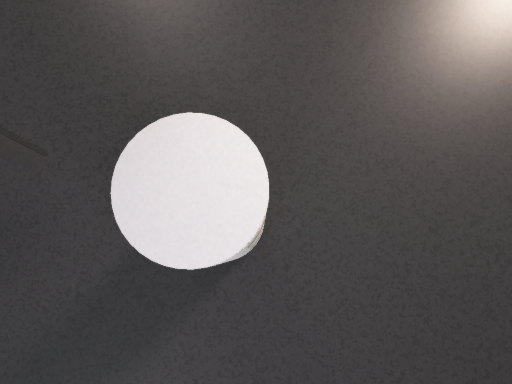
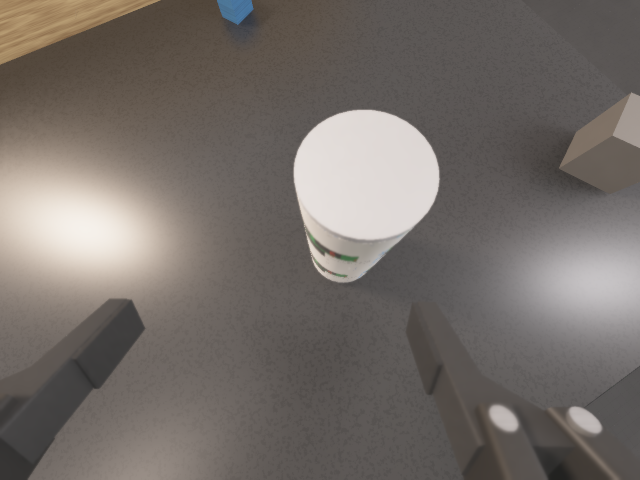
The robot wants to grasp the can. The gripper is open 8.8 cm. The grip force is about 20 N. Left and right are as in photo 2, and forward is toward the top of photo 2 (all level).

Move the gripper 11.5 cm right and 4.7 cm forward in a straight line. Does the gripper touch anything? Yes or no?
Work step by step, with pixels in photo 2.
Path of the gripper's tip: [272, 315] to [592, 182]
Height above the table: 13.1 cm to 13.1 cm
After 6.8 cm, a finger hits the can at [329, 228].
Answer: Yes
